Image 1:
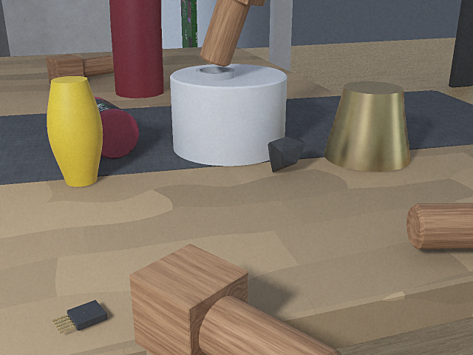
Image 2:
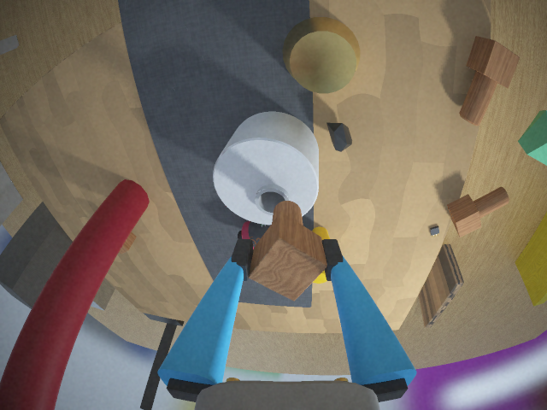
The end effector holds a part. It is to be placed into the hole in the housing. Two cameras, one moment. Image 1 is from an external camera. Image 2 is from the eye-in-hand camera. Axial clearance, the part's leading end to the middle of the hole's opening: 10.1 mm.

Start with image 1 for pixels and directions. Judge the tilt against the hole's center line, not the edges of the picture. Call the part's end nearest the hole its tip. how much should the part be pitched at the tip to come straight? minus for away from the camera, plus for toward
+3°
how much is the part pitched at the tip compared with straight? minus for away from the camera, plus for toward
-3°
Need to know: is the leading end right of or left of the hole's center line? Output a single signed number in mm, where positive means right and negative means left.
-0.5
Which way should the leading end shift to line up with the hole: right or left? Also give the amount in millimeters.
right, 0.5 mm
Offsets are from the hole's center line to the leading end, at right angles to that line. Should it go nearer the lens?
No
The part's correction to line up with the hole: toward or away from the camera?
Away
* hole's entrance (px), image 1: [214, 69]
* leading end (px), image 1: [214, 61]
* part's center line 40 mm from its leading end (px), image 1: [230, 13]
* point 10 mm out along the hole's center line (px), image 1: [214, 58]
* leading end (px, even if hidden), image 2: [287, 212]
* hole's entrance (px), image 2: [272, 202]
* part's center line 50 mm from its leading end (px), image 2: [287, 240]
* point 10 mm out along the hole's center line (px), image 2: [270, 209]
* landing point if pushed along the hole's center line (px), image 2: [288, 205]
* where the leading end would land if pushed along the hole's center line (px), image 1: [214, 73]
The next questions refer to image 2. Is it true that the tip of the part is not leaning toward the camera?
Yes
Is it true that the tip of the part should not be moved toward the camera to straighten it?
No
